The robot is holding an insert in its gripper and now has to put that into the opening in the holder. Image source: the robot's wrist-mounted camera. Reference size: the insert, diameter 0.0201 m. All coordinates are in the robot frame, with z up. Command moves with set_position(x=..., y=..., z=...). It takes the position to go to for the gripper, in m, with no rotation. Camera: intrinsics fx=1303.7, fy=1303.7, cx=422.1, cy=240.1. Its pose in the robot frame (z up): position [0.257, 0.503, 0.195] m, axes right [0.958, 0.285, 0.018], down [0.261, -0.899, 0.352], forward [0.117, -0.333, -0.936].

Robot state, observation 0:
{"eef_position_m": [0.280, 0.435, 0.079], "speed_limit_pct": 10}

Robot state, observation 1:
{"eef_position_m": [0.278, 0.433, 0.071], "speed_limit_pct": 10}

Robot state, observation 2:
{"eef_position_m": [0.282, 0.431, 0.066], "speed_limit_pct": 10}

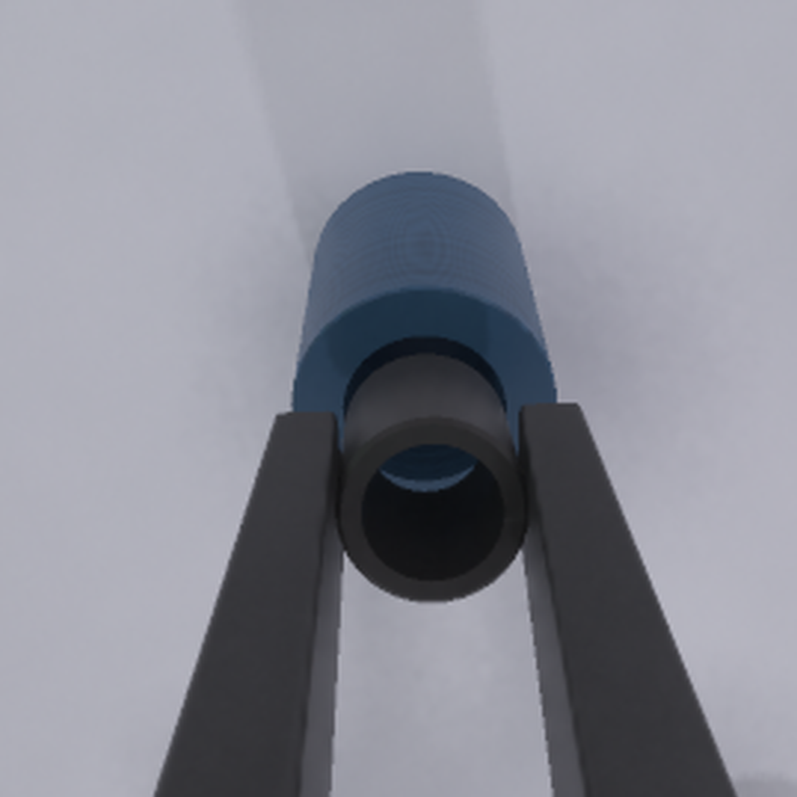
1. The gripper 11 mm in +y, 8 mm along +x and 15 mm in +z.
set_position(x=0.290, y=0.442, z=0.081)

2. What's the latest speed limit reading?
10%
